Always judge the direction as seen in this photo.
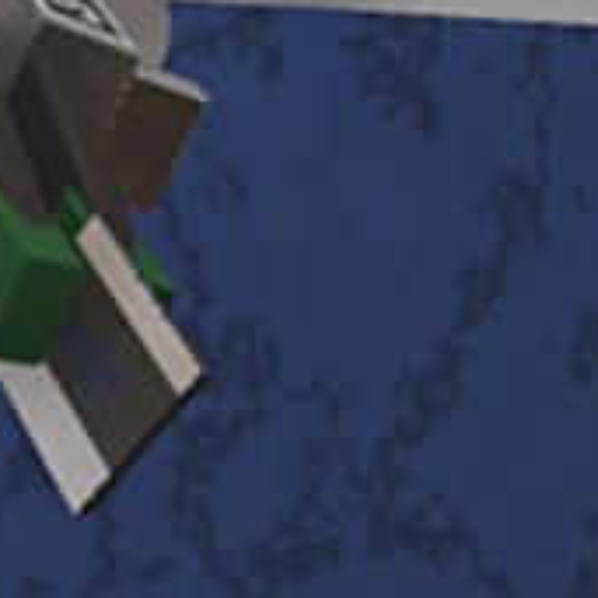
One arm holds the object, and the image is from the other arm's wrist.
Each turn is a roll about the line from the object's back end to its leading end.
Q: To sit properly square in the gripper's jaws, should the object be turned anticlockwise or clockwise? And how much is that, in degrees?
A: 16° anticlockwise
